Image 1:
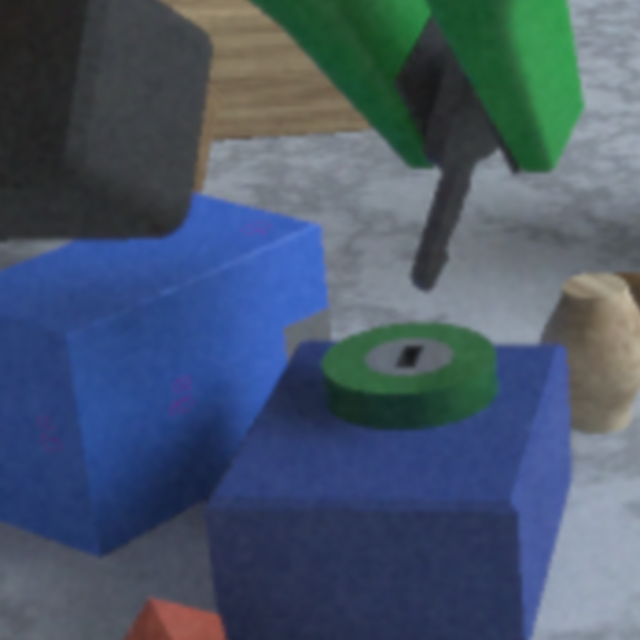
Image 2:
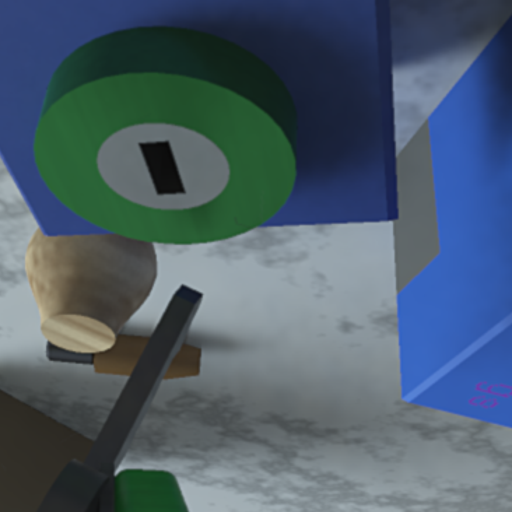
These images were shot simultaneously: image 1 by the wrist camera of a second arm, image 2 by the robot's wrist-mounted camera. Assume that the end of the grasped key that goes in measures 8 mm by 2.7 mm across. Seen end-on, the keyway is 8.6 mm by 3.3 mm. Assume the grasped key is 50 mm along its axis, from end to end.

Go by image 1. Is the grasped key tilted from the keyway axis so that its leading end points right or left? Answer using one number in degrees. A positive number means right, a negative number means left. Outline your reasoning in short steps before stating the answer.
Leading end at (423, 287)
30 mm back along its center line: (472, 129)
If it were straight, that would be at (410, 117)
The difference has a component of 60.5 px right
At about 6.27 px/mm, that's 60.5 / 6.27 = 9.6 mm
Its back end leans asin(9.6 / 30) = 19° that way, so its leading end points left
So: -19
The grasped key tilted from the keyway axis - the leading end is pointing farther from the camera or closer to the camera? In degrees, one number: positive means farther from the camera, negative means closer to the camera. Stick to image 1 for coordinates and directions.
+5
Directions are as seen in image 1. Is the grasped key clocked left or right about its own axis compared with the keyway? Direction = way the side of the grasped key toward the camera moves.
Left
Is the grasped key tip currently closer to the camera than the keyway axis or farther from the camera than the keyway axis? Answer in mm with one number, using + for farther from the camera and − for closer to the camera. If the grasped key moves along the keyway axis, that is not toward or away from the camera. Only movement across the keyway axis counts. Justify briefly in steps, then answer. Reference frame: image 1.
Image 1: leading end at (423, 287), keyway at (409, 356)
Image 2: leading end at (191, 293), keyway at (162, 168)
Let g be the gap along the axis, d the offset away from image 1's camera, and s the offset to the right in image 1
s ≈ 3.1 mm
In image 1 it looks 11.4 mm out along the axis: 0.91 g + 0.42 d = 11.4
In image 2 it looks 5.4 mm across the axis (right is positive): 0.52 d - 0.86 s = 5.4
Solving: g = 5.4 mm, d = 15.5 mm
So: +15.5
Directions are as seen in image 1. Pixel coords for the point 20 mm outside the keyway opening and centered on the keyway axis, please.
(400, 242)
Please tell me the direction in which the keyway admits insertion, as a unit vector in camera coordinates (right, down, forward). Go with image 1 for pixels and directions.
[-0.02, 0.91, 0.41]
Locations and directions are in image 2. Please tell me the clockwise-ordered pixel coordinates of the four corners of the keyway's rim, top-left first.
(137, 142), (168, 140), (186, 193), (157, 194)
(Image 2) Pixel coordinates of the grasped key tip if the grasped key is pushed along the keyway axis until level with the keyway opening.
(196, 254)
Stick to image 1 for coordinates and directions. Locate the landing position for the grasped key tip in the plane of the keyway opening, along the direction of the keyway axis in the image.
(425, 316)
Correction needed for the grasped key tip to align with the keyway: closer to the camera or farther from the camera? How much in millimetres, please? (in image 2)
Closer, 15.2 mm
